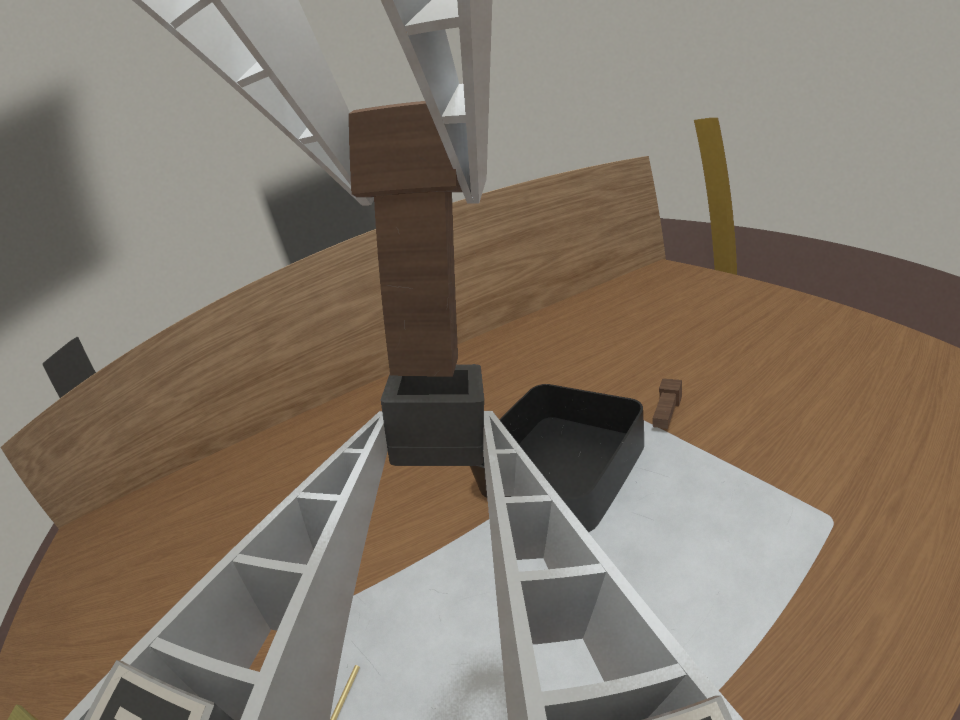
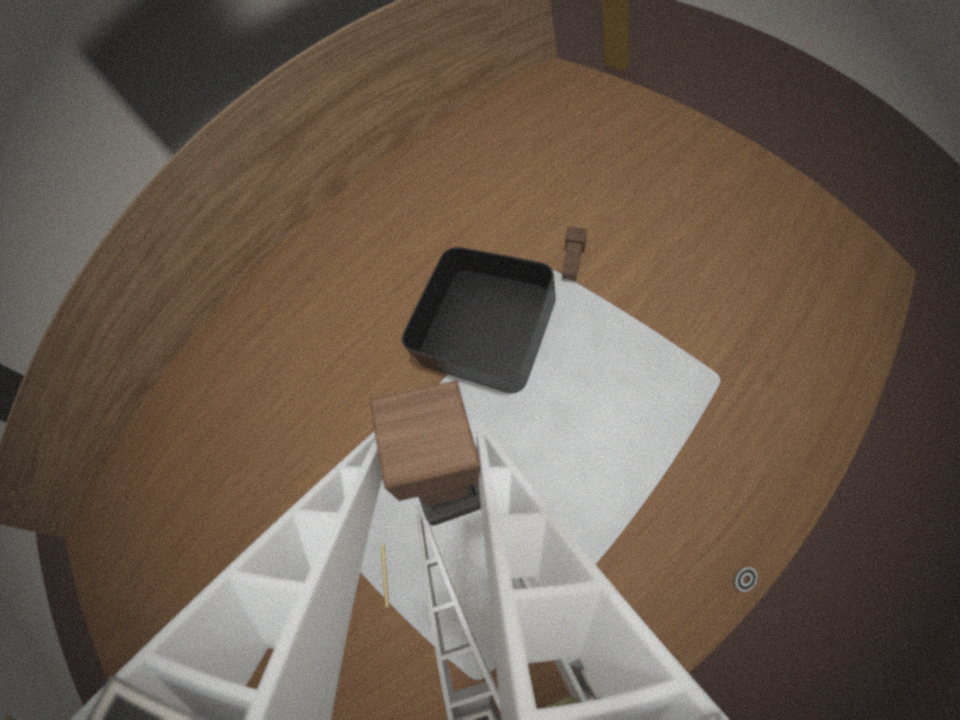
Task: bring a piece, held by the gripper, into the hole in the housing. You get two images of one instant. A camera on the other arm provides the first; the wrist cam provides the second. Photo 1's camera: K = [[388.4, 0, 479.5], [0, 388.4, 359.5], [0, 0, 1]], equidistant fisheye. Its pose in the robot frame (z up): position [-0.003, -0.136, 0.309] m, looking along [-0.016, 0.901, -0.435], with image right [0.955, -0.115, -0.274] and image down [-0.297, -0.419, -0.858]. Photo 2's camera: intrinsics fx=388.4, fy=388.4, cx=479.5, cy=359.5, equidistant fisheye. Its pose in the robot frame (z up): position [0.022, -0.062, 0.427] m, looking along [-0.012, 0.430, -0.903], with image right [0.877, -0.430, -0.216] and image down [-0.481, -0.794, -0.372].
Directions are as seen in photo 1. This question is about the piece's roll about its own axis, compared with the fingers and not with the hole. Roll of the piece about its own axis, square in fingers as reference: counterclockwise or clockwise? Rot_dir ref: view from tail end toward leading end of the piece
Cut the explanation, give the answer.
Counterclockwise

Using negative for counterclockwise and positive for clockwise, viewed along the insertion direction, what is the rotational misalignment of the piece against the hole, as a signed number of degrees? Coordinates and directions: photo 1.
+6°

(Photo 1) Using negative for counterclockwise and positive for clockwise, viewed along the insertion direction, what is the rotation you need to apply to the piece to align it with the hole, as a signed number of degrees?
-6°

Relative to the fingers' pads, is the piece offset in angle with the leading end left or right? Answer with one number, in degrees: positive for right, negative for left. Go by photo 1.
+2

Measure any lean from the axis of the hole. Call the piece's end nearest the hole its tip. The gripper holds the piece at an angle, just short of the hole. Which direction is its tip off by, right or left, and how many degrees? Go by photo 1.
Right, 2 degrees

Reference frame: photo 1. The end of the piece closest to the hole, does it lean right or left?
It leans right.

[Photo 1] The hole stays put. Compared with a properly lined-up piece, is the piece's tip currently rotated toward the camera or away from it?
The tip is rotated 2° toward the camera.

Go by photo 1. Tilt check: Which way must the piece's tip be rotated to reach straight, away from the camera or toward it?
The tip must be rotated 2° away from the camera.
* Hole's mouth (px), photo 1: (434, 381)
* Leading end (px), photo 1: (425, 366)
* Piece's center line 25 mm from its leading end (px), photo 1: (419, 285)
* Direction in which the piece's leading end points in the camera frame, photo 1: [0.02, 0.92, 0.40]
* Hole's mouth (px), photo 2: (448, 486)
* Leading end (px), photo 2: (443, 486)
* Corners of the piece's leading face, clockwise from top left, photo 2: (419, 477), (460, 467), (467, 495), (426, 505)
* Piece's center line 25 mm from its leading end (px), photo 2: (438, 473)
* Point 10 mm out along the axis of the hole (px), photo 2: (448, 482)
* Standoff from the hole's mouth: 5.4 mm
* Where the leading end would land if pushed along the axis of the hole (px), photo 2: (443, 488)
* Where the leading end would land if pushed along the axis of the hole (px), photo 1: (426, 381)
